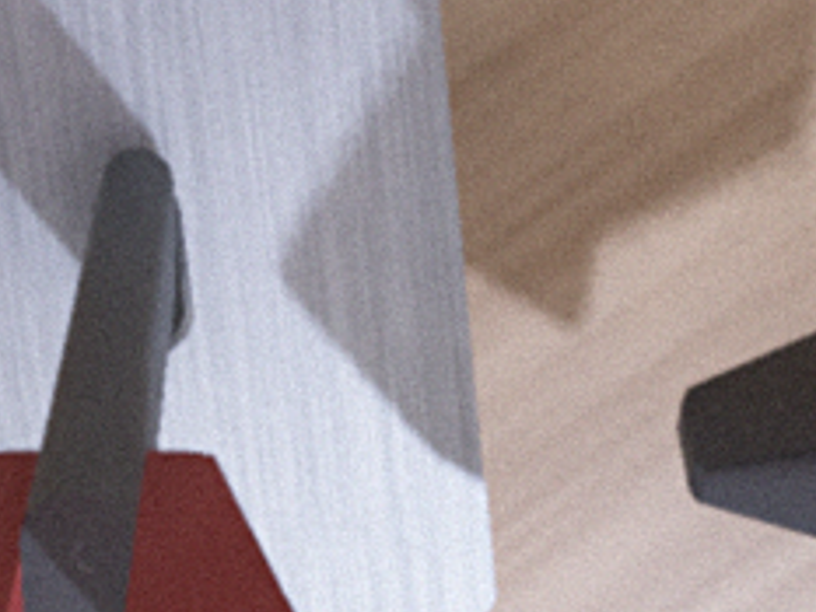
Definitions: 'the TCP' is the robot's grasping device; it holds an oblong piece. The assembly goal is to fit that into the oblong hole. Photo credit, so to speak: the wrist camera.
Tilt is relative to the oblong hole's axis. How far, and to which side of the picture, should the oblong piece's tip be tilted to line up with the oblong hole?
10° to the left

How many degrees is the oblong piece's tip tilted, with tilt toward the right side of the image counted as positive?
10°

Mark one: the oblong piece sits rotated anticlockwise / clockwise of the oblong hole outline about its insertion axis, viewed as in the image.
clockwise

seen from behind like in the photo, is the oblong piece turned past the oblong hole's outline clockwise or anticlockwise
clockwise

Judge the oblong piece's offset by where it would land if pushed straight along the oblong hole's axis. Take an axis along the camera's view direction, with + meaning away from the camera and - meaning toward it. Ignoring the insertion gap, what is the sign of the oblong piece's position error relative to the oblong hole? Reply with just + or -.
-

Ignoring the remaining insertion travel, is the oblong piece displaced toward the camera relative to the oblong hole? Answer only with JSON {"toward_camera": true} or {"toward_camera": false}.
{"toward_camera": true}
